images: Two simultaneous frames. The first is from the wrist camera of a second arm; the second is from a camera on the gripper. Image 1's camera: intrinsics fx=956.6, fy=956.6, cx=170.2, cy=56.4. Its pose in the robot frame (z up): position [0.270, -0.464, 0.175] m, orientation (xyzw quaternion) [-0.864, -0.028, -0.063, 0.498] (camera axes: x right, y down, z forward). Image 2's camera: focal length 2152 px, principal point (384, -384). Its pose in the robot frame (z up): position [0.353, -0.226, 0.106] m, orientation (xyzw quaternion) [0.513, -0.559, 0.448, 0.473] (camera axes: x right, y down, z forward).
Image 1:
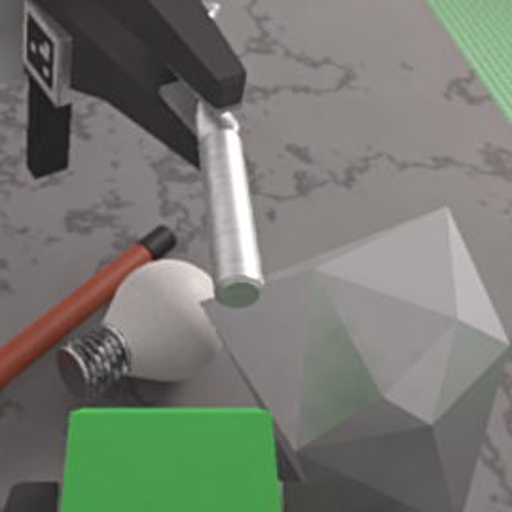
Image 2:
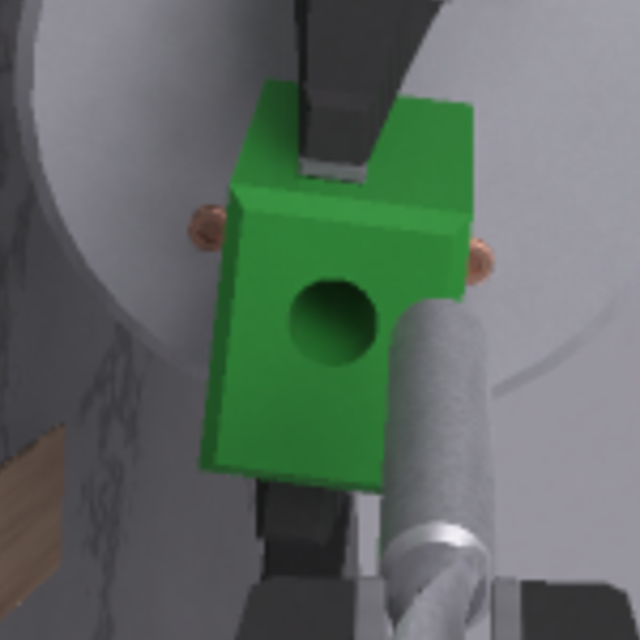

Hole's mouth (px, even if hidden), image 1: (188, 449)
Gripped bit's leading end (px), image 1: (239, 295)
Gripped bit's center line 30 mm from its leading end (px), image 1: (219, 142)
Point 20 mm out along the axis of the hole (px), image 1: (186, 317)
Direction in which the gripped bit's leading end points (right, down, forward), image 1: [0.05, 0.61, -0.79]
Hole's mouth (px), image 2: (332, 322)
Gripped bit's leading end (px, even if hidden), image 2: (438, 340)
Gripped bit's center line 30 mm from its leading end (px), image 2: (437, 587)
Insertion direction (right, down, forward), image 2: [0.04, -0.07, 1.00]
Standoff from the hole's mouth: 0.0174 m
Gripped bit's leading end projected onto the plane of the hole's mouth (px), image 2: (442, 248)
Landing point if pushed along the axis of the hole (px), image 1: (248, 412)
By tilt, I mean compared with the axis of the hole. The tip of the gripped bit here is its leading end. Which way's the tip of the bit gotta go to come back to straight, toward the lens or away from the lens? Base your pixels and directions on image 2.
Away
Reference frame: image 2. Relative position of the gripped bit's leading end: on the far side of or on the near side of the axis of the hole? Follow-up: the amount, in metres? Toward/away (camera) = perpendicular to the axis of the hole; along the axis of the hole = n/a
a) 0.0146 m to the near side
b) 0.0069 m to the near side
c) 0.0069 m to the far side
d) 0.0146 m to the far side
b
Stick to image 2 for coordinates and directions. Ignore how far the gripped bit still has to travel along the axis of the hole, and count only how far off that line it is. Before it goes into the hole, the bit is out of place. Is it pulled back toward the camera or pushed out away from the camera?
Pulled back
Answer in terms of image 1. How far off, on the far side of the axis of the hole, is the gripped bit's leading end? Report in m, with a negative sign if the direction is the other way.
-0.0074
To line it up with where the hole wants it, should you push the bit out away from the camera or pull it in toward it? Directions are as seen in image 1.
Push out
